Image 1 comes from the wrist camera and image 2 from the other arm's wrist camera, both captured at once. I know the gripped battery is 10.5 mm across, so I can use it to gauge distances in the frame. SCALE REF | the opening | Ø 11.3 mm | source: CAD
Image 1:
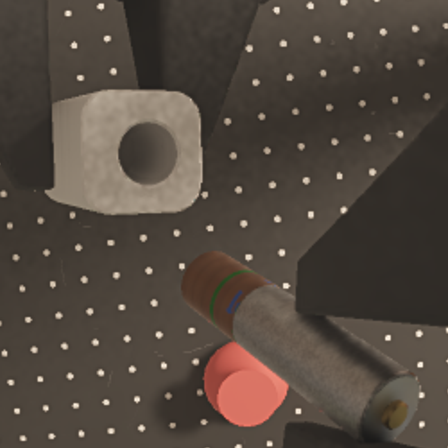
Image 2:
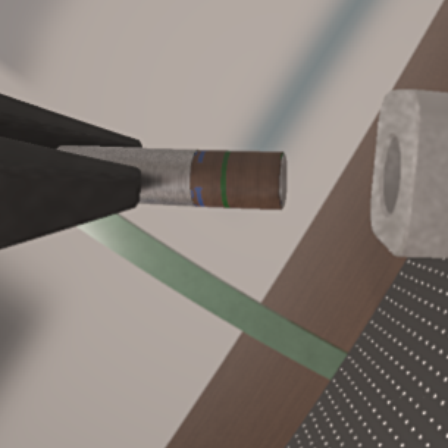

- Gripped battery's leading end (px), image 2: (284, 180)
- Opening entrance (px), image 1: (149, 153)

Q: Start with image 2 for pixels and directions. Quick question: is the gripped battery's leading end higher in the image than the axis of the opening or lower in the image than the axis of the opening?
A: Lower
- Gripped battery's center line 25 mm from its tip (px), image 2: (150, 176)
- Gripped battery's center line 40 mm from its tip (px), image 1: (370, 396)
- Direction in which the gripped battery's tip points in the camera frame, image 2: [0.99, 0.01, -0.11]
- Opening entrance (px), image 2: (389, 175)
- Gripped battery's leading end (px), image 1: (207, 280)

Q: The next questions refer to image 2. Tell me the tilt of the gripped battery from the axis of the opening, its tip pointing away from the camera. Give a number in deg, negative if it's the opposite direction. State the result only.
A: -11

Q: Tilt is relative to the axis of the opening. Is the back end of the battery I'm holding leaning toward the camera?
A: No.
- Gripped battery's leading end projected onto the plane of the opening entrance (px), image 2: (359, 186)

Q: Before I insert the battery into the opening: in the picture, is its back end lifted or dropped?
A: Dropped

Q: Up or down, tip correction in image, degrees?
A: Down 3°
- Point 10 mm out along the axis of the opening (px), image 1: (173, 154)
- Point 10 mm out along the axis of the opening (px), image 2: (321, 170)
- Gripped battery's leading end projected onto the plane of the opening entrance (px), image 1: (173, 267)

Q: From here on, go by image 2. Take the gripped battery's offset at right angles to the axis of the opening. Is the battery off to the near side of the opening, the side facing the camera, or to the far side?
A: far
